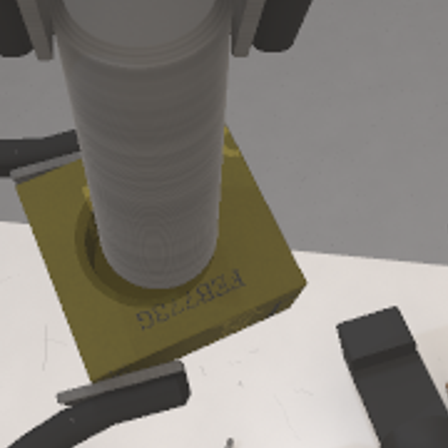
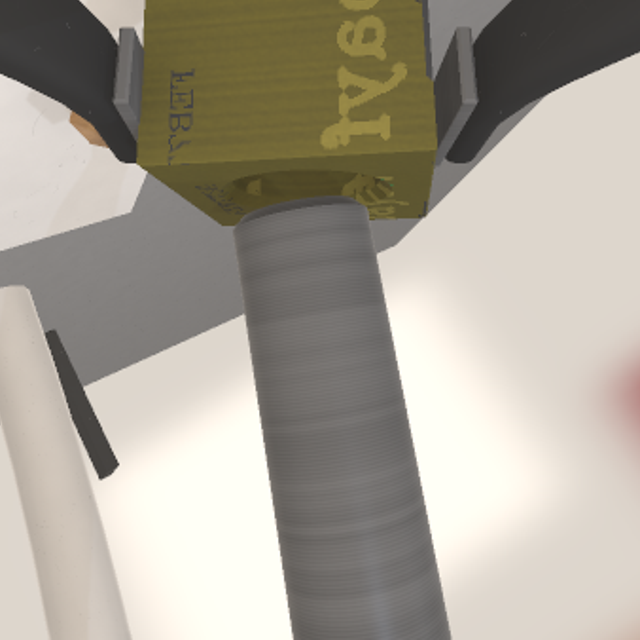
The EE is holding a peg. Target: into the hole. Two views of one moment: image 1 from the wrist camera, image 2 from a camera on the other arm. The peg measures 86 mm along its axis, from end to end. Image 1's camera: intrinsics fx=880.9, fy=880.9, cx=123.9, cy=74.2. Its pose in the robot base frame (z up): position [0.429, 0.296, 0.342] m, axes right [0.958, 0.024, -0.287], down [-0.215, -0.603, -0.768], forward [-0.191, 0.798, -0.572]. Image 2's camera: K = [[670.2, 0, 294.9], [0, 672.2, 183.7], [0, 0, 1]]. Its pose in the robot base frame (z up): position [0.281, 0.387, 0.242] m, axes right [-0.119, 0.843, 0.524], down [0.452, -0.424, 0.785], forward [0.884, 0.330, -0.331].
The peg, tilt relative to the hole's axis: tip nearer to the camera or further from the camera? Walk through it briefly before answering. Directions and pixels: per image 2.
If it were straight, the peg would be seen about 78° from end-on
It's seen about 79° from end-on
Its rear end leans 79 - 78 = 1° further from the camera, so its tip points nearer to the camera
Answer: Nearer
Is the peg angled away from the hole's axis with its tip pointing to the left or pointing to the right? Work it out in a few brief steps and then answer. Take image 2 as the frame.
Tip at (298, 210)
50 mm back along its center line: (348, 502)
If it were straight, that would be at (301, 509)
The difference has a component of 47.2 px to the right
At about 6.04 px/mm, that's 47.2 / 6.04 = 7.8 mm
Its rear end leans asin(7.8 / 50) = 9° that way, so its tip points to the left
Answer: Left
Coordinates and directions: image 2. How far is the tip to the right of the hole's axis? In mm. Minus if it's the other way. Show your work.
Tip at (298, 210), hole at (306, 193)
Gap along the axis ≈ 2.7 mm
Pushed straight in, it lands at (298, 196)
Its miss has a component of 8.2 px to the left
Scale that way ≈ 5.49 px/mm
Offset = 8.2 / 5.49 = 1.5 mm
Answer: -1.5
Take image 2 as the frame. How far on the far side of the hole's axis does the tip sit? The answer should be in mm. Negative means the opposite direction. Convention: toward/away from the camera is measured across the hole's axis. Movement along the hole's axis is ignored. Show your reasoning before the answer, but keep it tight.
Image 2: tip at (298, 210), hole at (306, 193)
Image 1: tip at (158, 236), hole at (145, 235)
Let g be the gap along the axis, d the offset away from image 2's camera, and s the offset to the right in image 2
s ≈ -1.5 mm
In image 2 it looks 3.2 mm out along the axis: 0.97 g + 0.24 d = 3.2
In image 1 it looks 2.9 mm across the axis (right is positive): 0.99 d - 0.16 s = 2.9
Solving: g = 2.6 mm, d = 2.7 mm
Answer: 2.7
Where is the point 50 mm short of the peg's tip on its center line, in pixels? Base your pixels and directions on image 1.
(149, 118)
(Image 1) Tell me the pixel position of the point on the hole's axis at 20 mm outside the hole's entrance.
(142, 211)
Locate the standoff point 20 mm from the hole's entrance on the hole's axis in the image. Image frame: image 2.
(307, 305)
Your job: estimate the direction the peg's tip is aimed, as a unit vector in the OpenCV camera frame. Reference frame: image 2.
[-0.17, -0.96, 0.22]
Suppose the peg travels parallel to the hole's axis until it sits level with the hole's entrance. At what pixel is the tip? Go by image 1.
(158, 238)
